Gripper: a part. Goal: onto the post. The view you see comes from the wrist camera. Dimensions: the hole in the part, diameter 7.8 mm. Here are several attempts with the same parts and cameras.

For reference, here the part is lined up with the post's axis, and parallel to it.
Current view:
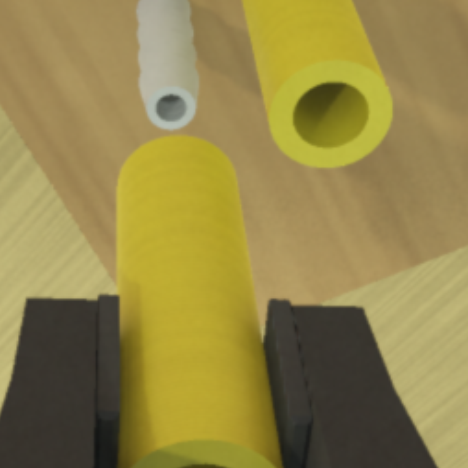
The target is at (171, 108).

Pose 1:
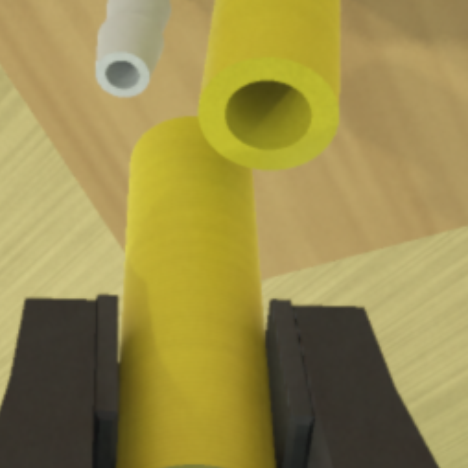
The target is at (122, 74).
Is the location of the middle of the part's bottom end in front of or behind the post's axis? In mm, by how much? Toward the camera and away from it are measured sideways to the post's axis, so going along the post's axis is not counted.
behind, 4.8 mm
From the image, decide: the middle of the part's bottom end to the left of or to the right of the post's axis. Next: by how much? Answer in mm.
right, 8.9 mm
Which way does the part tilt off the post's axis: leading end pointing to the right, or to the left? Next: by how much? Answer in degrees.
left, 5.6°
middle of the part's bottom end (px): (190, 164)
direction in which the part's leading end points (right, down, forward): [0.05, -0.61, 0.79]
